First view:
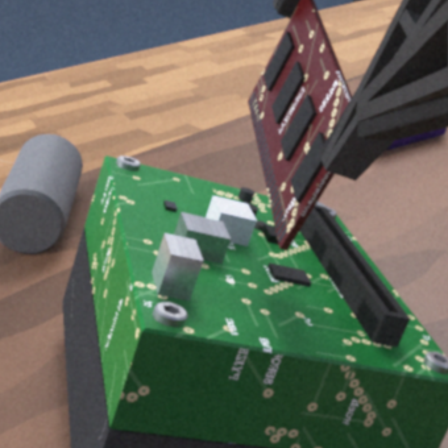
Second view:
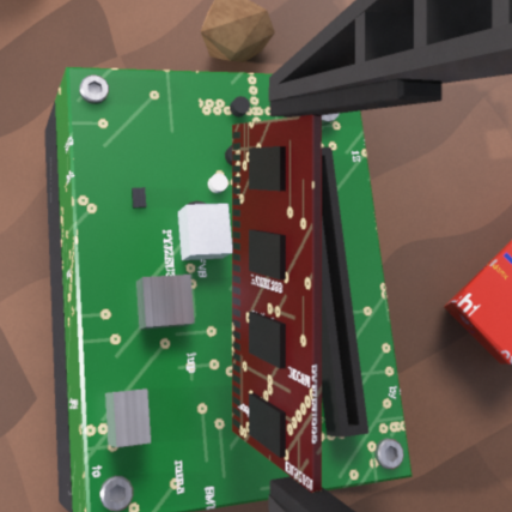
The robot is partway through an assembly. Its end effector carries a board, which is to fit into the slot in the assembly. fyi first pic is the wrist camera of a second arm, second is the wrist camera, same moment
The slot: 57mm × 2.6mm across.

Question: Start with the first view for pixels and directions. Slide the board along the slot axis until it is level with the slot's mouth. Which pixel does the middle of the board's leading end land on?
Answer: (243, 227)

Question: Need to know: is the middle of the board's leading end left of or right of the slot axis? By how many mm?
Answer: Left, 25.4 mm

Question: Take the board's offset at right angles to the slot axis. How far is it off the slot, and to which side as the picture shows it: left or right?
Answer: 25.4 mm to the left

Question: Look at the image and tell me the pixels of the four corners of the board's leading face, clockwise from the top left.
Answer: (247, 103), (253, 105), (286, 249), (278, 246)

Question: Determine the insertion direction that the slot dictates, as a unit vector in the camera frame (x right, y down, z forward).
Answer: [-0.35, 0.88, 0.32]

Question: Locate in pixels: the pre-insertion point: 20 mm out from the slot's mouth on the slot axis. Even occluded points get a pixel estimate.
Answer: (382, 177)

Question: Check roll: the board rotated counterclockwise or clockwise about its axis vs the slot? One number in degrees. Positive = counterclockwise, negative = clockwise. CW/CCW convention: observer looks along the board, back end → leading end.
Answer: 0.0

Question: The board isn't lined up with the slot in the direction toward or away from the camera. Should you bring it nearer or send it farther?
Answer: Farther

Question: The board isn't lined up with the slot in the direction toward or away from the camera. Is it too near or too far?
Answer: Too near

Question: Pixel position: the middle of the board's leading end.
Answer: (264, 168)

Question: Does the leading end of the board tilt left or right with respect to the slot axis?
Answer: Left

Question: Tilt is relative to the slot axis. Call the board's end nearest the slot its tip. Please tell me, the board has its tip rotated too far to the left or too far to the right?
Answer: Too far to the left.

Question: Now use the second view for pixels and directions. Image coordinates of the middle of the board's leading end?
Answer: (235, 277)

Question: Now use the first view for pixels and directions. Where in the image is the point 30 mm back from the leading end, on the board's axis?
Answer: (329, 54)

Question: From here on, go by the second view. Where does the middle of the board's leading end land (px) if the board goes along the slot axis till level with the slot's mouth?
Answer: (212, 288)

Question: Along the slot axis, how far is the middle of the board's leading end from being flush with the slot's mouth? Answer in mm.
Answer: 14.6 mm

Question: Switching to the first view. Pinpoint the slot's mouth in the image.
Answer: (351, 253)

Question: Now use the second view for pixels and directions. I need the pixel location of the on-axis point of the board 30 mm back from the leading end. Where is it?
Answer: (314, 302)

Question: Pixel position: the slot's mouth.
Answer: (336, 284)

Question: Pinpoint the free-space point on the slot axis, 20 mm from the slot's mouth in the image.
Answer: (381, 270)

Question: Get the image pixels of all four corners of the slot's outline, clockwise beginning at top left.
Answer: (314, 155), (325, 155), (359, 425), (348, 426)

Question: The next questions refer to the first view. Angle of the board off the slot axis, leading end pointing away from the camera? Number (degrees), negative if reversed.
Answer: 12.8
